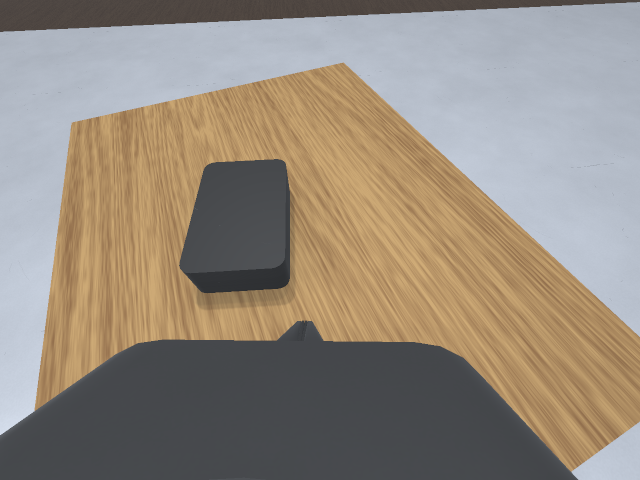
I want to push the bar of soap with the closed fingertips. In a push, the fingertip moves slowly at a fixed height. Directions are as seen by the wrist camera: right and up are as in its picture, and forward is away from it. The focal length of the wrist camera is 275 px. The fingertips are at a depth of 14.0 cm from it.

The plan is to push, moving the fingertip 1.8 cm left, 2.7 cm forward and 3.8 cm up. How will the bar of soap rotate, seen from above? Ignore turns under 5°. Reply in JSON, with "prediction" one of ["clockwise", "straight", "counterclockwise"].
{"prediction": "counterclockwise"}

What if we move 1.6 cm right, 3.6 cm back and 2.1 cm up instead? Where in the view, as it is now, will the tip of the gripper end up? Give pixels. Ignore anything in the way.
[340, 298]
